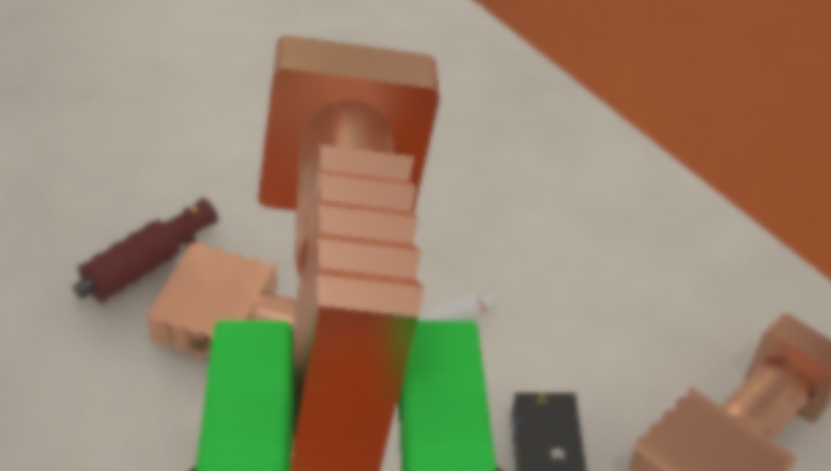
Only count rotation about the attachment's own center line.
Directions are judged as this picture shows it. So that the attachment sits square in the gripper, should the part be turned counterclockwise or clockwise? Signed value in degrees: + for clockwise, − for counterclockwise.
-9
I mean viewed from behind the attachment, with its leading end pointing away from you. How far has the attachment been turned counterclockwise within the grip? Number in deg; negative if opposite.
-9
